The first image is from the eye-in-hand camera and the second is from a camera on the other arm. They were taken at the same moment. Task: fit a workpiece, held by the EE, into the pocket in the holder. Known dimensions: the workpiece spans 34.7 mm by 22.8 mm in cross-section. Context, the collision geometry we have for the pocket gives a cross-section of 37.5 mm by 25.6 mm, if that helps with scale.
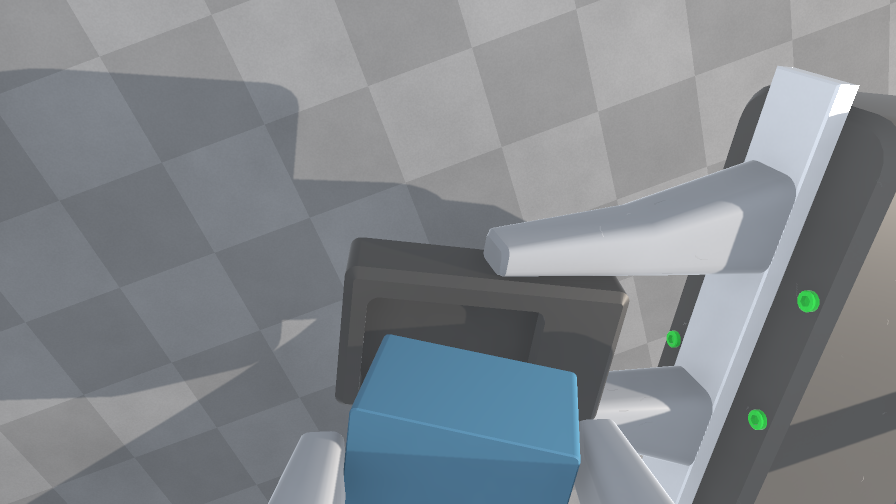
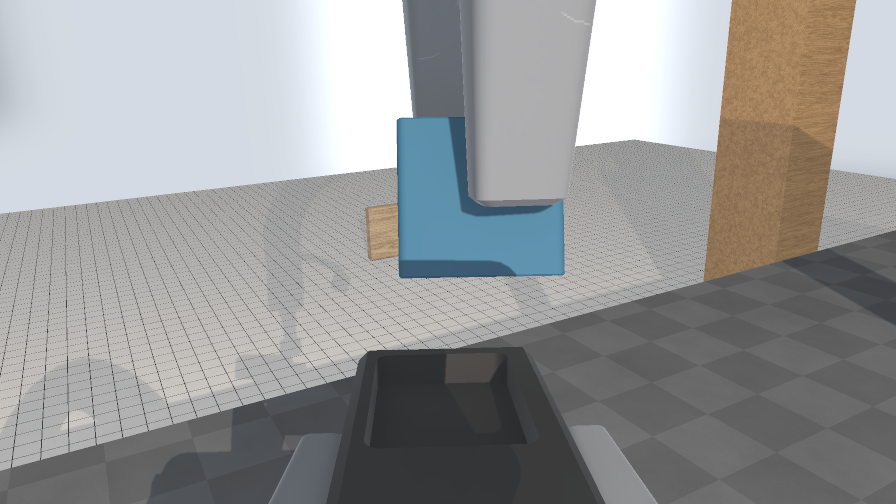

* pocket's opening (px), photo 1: (450, 356)
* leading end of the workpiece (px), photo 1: (470, 403)
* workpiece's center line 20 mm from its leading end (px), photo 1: (454, 482)
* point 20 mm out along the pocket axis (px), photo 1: (456, 417)
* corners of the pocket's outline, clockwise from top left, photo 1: (367, 296), (547, 313), (524, 410), (357, 397)
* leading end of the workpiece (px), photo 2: (472, 273)
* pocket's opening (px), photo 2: (446, 392)
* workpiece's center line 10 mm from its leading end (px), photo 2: (471, 212)
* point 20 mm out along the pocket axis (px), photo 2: (445, 278)
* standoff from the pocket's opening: 21.1 mm
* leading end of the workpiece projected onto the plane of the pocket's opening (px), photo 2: (472, 396)
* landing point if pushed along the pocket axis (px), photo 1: (461, 340)
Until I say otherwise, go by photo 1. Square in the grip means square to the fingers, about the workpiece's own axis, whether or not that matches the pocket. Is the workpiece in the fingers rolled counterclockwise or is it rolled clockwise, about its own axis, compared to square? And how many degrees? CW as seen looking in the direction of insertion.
clockwise, 9°
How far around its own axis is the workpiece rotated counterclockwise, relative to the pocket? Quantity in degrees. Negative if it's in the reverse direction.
0
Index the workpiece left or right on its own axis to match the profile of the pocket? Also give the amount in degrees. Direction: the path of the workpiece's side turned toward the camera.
0°
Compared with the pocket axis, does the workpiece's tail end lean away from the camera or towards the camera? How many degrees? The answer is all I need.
towards, 3°
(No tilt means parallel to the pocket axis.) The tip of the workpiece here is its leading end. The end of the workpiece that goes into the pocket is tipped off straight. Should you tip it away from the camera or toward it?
toward
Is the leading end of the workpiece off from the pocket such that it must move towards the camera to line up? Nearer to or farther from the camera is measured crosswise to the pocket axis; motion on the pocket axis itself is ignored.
no
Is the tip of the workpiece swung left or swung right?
It's swung right.
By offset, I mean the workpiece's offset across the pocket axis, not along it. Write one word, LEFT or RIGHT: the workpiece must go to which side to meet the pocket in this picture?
LEFT
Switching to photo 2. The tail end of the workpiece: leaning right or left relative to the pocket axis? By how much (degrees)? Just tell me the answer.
left, 1°
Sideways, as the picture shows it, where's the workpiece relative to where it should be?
Too far right
